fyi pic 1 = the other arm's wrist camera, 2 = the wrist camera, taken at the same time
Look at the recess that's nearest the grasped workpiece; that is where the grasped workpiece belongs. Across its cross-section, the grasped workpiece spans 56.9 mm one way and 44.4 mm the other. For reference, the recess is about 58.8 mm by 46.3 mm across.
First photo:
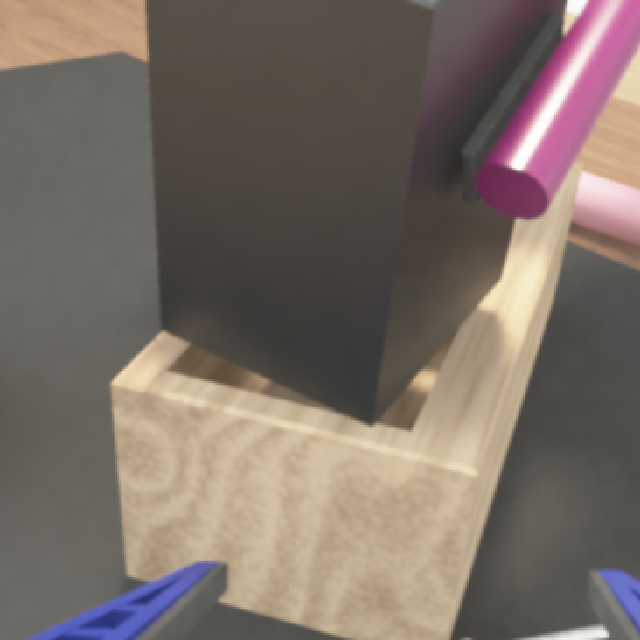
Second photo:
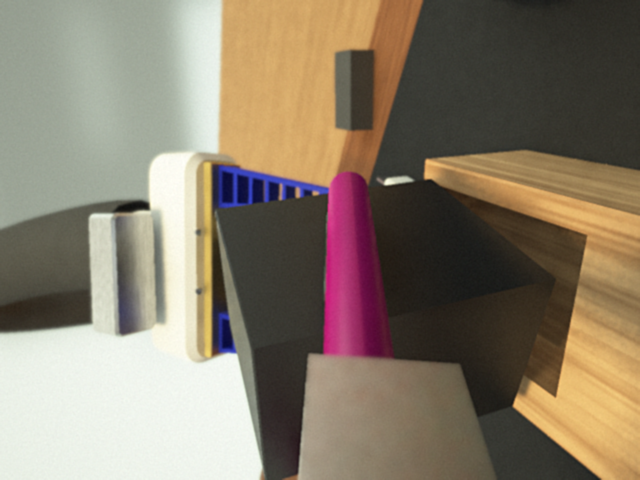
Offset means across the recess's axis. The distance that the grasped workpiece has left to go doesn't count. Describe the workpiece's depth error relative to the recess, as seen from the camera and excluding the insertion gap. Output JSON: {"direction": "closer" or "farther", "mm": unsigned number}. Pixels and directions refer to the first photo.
{"direction": "closer", "mm": 1}
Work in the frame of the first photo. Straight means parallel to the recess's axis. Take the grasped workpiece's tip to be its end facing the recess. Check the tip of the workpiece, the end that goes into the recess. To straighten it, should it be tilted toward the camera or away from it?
Toward the camera
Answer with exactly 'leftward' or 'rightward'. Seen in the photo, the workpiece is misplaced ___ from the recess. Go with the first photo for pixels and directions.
rightward
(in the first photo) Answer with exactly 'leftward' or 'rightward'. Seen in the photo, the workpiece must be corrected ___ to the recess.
leftward
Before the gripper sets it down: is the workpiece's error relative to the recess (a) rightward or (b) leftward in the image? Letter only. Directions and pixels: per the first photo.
a
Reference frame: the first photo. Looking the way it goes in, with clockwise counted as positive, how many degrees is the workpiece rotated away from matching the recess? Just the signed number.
+12
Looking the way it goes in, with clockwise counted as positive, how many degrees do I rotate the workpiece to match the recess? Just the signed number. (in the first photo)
-12
